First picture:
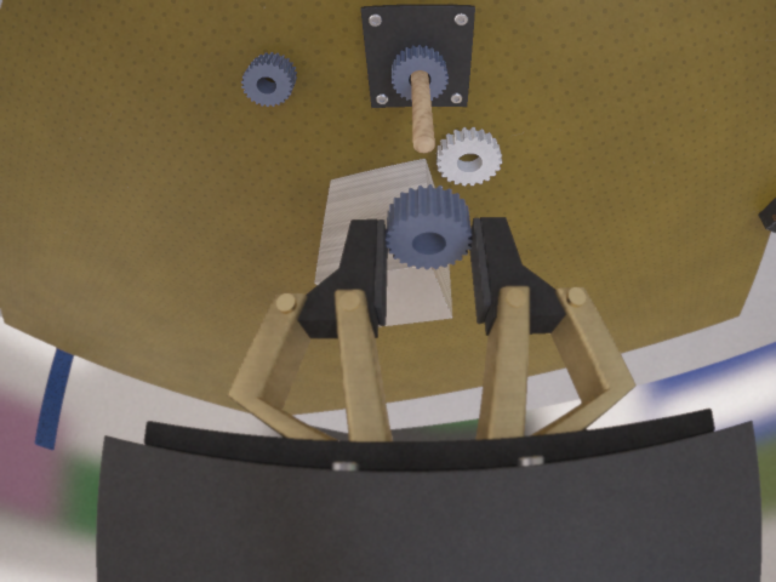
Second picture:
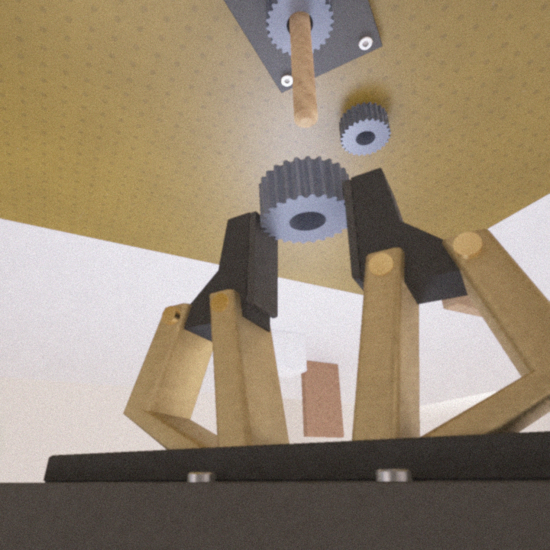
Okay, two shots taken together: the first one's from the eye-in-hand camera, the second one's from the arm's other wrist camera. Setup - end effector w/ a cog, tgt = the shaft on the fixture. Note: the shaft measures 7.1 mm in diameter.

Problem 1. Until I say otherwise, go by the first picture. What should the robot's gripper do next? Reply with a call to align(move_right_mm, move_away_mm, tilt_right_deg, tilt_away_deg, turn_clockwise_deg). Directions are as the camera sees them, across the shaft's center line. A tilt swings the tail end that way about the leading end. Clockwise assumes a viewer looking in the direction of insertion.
align(-0.1, -3.9, 1, 4, 0)
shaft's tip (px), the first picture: [424, 148]
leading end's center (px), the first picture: [428, 215]
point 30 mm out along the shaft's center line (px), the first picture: [427, 217]
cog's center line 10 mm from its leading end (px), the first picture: [429, 241]
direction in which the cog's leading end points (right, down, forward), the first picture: [0.03, -0.83, 0.55]
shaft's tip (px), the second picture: [306, 122]
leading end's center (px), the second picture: [303, 185]
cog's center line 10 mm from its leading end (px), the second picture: [307, 219]
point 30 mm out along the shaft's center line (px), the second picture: [311, 205]
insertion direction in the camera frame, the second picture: [-0.01, -0.89, 0.45]
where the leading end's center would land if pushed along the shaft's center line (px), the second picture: [299, 113]
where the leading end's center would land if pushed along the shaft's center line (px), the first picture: [425, 157]
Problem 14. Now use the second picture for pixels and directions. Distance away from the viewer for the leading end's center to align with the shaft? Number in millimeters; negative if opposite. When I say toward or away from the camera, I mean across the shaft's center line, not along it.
3.5
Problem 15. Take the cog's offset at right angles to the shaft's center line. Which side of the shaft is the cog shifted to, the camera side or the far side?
The camera side, 3.5 mm.
